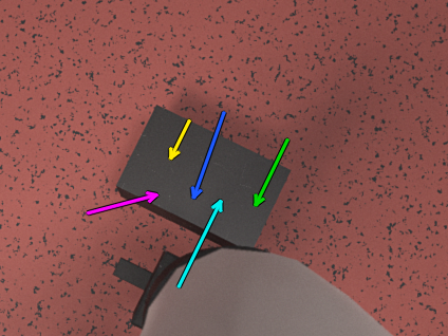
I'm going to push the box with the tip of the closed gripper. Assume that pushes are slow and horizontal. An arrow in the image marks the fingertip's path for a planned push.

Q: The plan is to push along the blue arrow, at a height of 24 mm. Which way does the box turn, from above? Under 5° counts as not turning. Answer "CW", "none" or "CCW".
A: none
